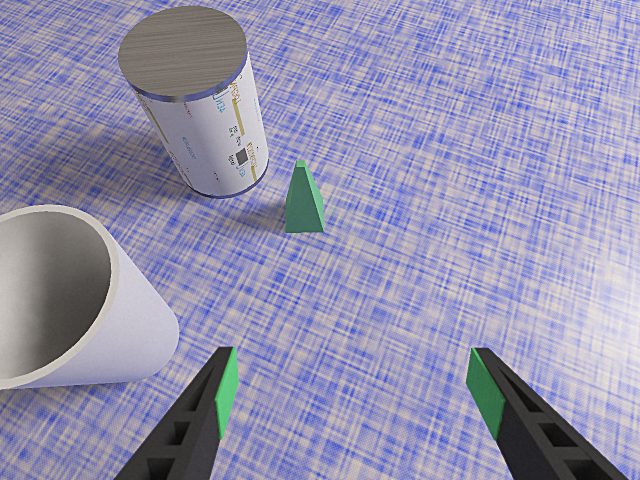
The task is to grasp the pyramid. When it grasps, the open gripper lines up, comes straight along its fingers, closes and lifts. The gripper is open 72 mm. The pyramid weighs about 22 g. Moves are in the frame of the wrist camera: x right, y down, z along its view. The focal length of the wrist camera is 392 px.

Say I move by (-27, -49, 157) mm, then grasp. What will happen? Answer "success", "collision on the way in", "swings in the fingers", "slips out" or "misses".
misses

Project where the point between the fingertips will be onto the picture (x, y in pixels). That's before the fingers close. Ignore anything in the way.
(296, 226)

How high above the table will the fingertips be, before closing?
21 mm
